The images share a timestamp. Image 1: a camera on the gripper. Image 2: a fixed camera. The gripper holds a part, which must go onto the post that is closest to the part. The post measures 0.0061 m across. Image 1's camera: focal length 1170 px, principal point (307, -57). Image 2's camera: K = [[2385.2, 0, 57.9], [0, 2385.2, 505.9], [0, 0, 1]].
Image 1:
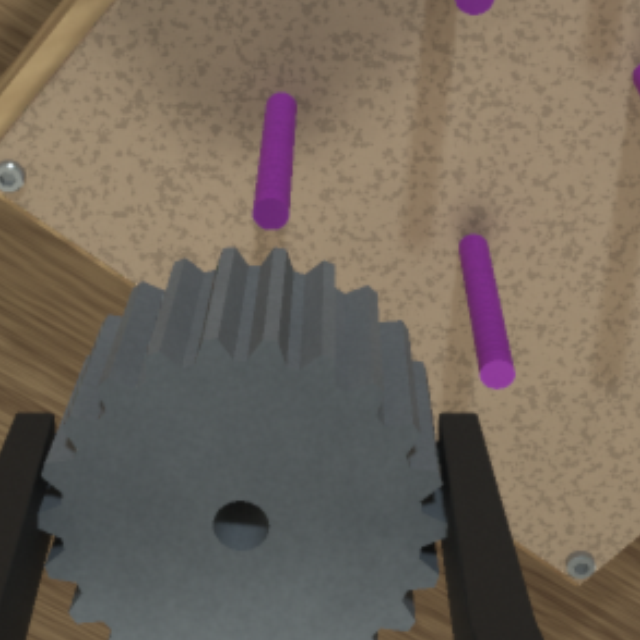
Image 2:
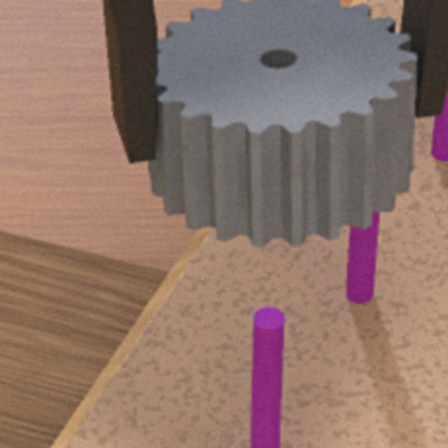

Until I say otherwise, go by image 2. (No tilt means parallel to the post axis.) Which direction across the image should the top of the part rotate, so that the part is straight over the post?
Right
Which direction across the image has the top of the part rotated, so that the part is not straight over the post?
Left
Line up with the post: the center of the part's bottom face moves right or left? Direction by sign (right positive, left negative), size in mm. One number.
-1.2
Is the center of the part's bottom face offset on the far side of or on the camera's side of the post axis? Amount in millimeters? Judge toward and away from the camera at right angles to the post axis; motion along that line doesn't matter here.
camera's side, 3.9 mm
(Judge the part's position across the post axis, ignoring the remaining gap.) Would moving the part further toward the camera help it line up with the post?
No
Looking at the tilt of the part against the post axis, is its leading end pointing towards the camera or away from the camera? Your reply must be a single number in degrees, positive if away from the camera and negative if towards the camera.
-8
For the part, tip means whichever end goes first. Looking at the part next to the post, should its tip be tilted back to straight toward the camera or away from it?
Its tip should be tilted back away from the camera.
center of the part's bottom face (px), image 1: (254, 409)
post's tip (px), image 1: (270, 214)
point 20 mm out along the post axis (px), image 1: (263, 288)
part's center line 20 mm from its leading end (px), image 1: (242, 510)
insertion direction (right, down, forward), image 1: [0.02, -0.33, 0.94]
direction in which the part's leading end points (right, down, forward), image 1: [0.02, -0.19, 0.98]
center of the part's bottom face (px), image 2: (280, 170)
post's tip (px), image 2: (269, 318)
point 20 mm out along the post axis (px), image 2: (271, 241)
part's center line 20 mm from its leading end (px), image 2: (278, 72)
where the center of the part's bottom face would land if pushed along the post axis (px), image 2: (274, 332)
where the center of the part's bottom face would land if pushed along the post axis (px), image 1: (271, 235)
